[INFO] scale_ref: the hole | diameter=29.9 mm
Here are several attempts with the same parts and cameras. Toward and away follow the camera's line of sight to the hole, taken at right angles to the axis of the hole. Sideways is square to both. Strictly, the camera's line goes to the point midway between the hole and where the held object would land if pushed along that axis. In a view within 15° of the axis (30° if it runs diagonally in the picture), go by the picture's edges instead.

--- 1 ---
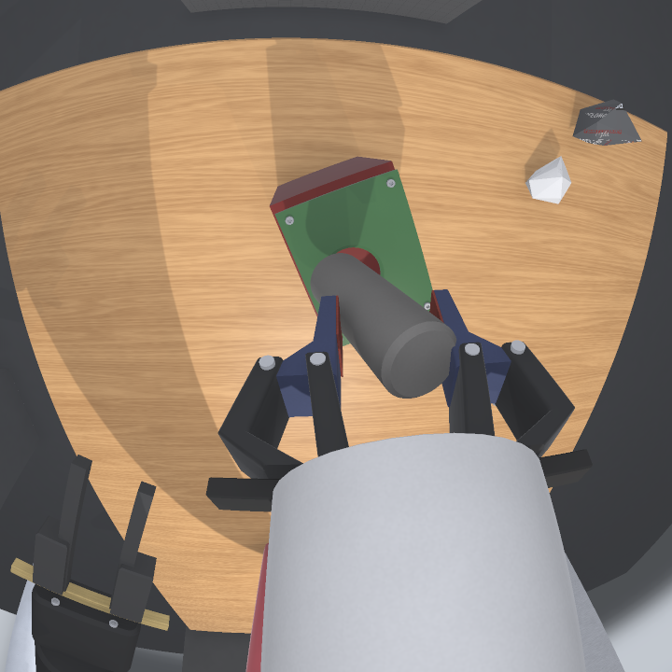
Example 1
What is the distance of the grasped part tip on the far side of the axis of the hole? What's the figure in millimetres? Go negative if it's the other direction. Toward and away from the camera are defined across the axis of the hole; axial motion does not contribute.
-7.8

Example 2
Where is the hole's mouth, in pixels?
[353, 275]

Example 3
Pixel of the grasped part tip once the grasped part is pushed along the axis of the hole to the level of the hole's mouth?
[333, 268]

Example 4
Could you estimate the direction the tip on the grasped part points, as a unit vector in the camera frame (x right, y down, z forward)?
[-0.33, -0.44, 0.83]

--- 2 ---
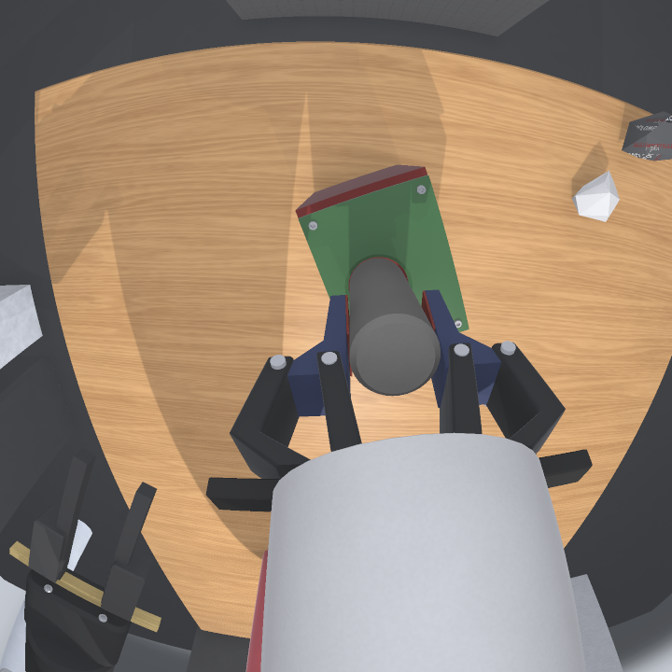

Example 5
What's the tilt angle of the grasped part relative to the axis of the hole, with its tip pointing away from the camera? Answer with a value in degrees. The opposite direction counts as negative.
3

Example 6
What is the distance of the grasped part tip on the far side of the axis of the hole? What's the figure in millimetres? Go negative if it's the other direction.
-2.4

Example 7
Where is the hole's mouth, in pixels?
[378, 287]

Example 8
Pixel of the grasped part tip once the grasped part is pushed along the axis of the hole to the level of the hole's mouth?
[377, 282]

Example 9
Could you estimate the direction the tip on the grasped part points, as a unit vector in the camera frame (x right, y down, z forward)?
[0.03, -0.40, 0.92]

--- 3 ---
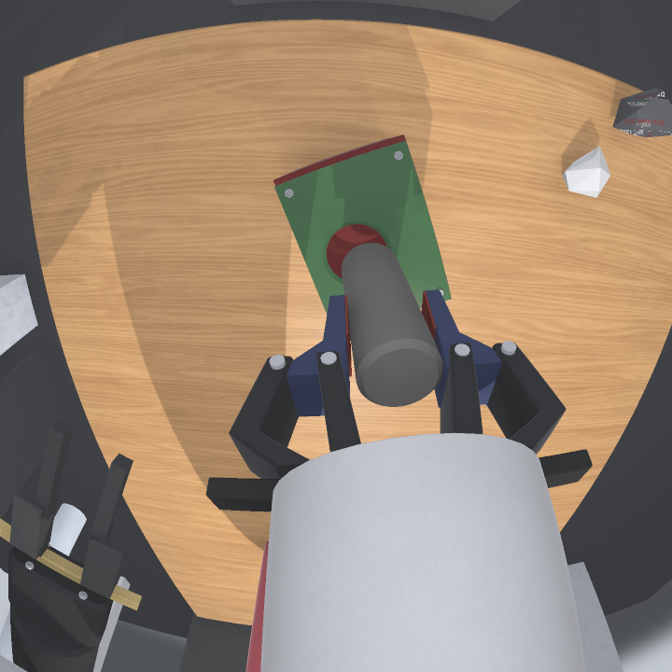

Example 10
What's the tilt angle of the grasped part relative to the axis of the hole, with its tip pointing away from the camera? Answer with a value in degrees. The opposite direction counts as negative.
-7

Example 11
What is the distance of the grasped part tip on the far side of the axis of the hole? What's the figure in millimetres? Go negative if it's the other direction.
5.6

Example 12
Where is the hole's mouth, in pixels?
[357, 254]

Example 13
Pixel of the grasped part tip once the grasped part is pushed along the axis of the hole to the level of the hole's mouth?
[368, 264]

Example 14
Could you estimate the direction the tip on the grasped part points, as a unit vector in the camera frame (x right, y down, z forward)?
[-0.05, -0.57, 0.82]

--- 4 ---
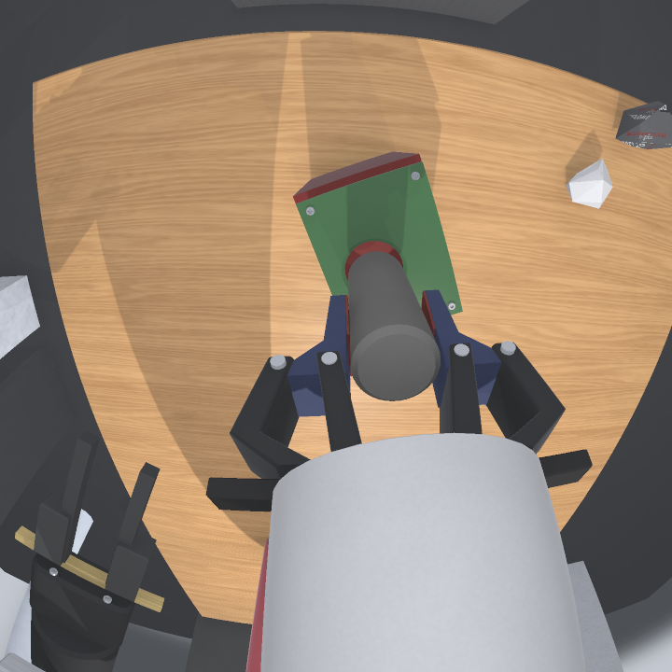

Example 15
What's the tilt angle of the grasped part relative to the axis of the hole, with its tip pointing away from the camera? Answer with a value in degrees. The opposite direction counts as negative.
0

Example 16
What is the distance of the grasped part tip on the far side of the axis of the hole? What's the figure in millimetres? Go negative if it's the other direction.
-0.1

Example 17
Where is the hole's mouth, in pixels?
[374, 270]

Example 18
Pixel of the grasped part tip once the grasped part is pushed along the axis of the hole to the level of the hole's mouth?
[374, 270]

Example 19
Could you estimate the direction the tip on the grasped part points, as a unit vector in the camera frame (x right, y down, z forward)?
[0.02, -0.47, 0.88]

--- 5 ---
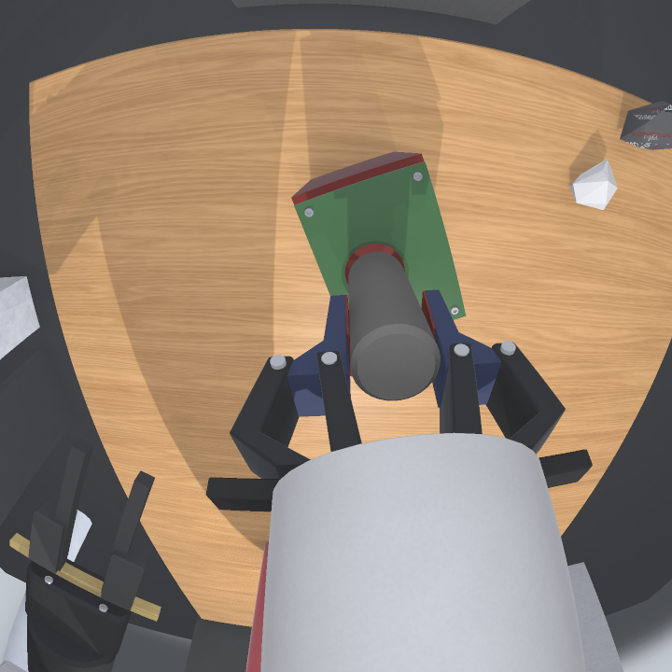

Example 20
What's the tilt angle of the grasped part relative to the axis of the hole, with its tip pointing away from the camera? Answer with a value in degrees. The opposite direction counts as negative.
0

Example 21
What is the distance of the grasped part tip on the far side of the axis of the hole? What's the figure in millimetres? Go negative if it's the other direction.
0.4

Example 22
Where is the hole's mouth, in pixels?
[375, 273]

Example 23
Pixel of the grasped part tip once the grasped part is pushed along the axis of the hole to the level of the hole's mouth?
[375, 274]

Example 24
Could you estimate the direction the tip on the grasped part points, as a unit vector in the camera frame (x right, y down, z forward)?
[0.02, -0.47, 0.88]

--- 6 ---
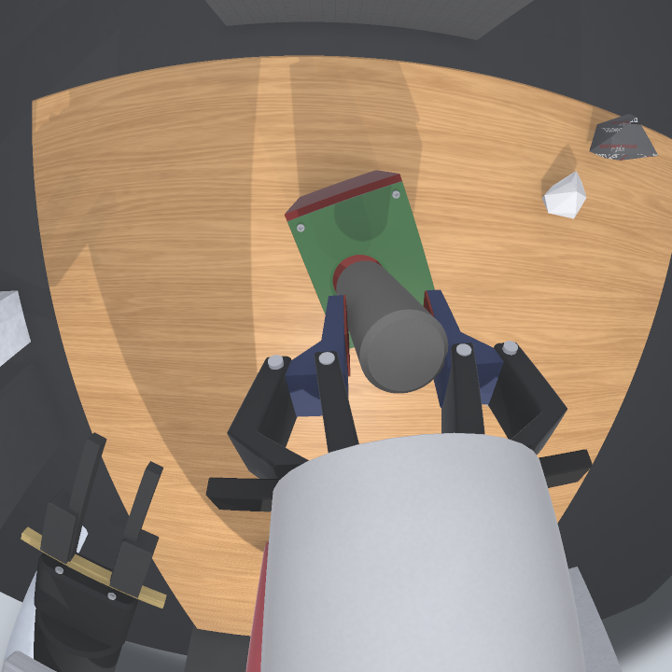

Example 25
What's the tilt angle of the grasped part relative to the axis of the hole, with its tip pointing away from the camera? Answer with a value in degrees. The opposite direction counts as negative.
3

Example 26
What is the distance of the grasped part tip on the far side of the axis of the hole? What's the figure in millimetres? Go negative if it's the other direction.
-5.3

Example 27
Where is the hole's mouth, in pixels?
[359, 281]

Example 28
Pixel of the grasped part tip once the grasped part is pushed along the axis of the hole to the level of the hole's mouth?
[359, 271]

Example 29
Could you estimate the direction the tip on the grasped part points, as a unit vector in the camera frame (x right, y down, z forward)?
[-0.09, -0.37, 0.93]

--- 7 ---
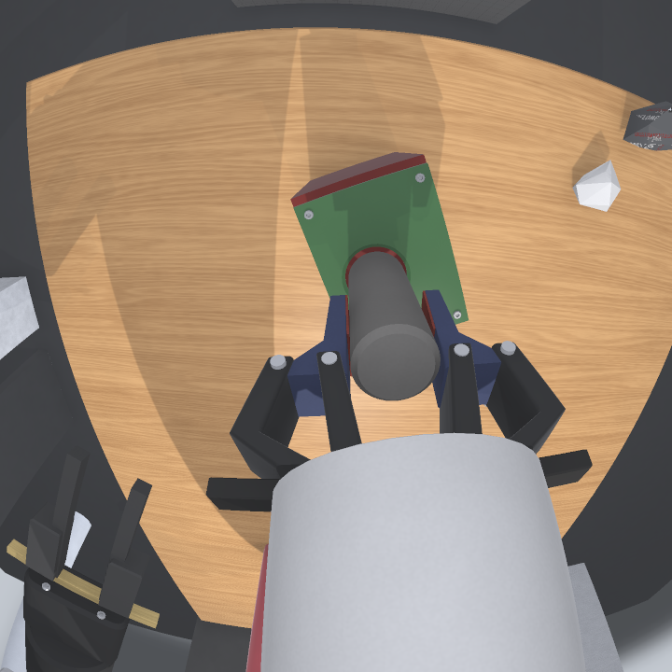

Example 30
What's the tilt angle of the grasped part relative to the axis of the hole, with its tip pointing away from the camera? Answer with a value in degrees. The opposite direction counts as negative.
0

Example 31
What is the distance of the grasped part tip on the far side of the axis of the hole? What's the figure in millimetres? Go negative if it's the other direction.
0.0

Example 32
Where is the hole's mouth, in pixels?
[376, 277]

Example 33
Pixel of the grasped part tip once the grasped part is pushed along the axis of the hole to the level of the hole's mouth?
[376, 277]

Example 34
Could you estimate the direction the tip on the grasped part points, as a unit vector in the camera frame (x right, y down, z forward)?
[0.02, -0.47, 0.88]
